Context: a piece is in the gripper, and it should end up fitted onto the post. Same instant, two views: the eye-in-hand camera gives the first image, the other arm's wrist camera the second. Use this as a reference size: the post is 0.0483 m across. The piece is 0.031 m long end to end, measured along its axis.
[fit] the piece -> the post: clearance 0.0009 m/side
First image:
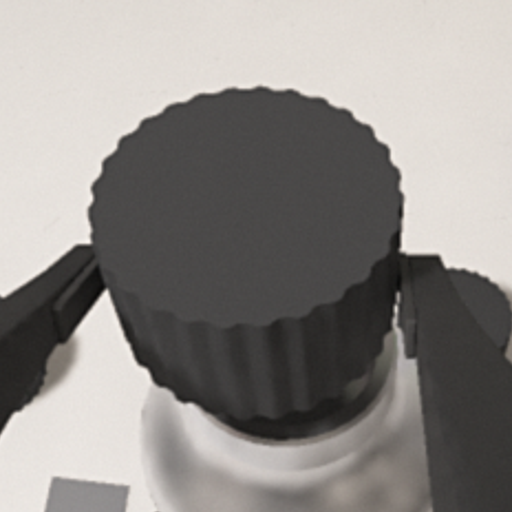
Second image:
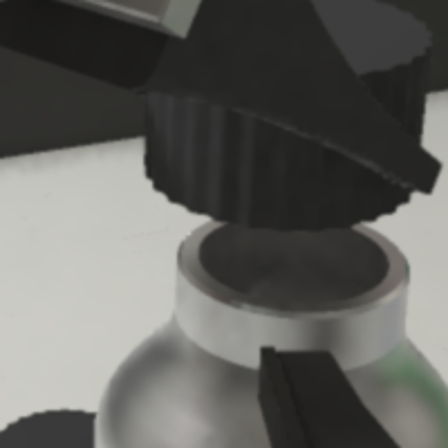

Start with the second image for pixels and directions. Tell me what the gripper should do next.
Shift the piece 4.0 mm right and 2.7 mm closer to the camera. Then push it straight on.
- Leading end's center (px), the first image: (257, 295)
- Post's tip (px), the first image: (286, 344)
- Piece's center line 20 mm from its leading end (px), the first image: (248, 232)
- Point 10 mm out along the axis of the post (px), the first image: (283, 318)
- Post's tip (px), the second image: (293, 256)
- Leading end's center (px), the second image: (279, 170)
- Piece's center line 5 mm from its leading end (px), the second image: (281, 148)
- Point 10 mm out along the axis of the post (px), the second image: (296, 213)
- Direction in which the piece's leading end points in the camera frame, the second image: [-0.03, 0.92, 0.39]
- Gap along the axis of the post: 18.0 mm
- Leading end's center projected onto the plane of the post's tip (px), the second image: (274, 249)
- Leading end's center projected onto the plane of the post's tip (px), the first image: (264, 343)
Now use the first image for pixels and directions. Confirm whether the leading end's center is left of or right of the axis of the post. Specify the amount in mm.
4.7 mm left
